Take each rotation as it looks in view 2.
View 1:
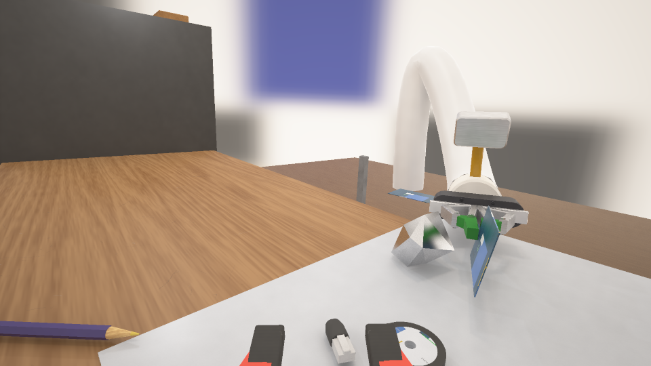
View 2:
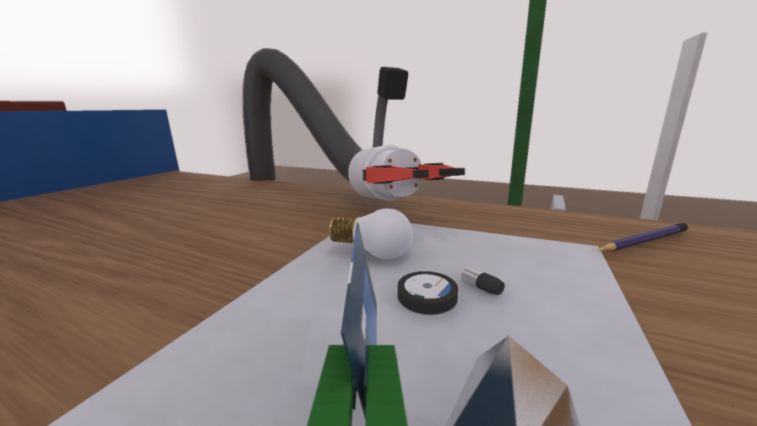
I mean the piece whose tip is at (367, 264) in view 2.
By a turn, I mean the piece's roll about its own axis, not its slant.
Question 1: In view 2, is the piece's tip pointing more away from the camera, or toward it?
away

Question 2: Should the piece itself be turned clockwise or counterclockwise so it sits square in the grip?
clockwise

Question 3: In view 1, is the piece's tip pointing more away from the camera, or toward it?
toward
